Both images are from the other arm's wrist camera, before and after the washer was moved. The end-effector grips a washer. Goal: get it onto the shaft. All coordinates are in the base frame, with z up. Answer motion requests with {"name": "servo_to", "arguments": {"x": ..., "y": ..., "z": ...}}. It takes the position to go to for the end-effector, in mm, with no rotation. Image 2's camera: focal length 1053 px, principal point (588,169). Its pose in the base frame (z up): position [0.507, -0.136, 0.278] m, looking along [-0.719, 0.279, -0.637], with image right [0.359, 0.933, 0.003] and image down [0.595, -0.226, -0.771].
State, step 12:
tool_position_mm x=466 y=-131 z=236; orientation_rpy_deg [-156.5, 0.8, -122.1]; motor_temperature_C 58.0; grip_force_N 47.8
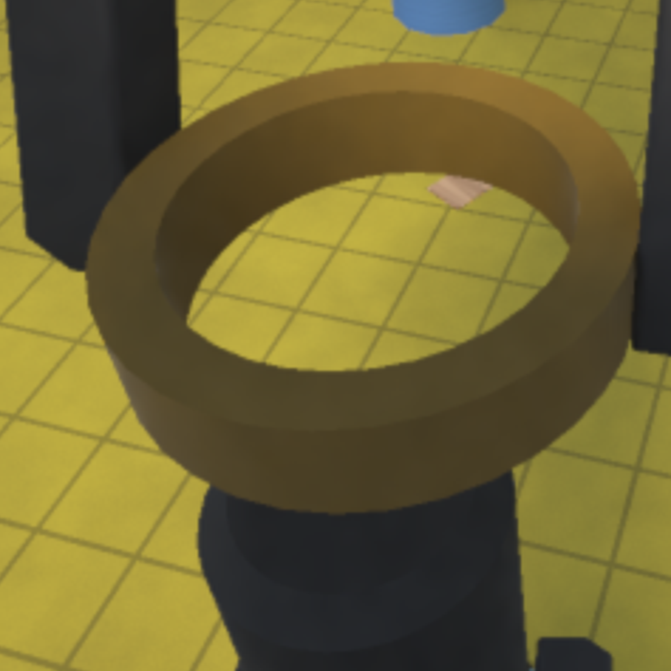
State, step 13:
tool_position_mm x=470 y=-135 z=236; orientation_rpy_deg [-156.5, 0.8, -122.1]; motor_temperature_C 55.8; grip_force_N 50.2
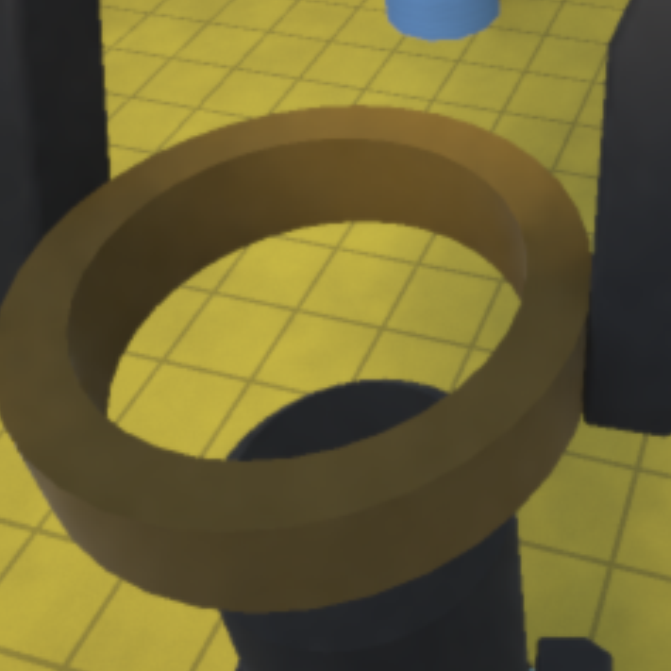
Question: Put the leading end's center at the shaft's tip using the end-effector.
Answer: {"name": "servo_to", "arguments": {"x": 470, "y": -135, "z": 226}}
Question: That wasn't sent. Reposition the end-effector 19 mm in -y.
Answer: {"name": "servo_to", "arguments": {"x": 470, "y": -154, "z": 236}}
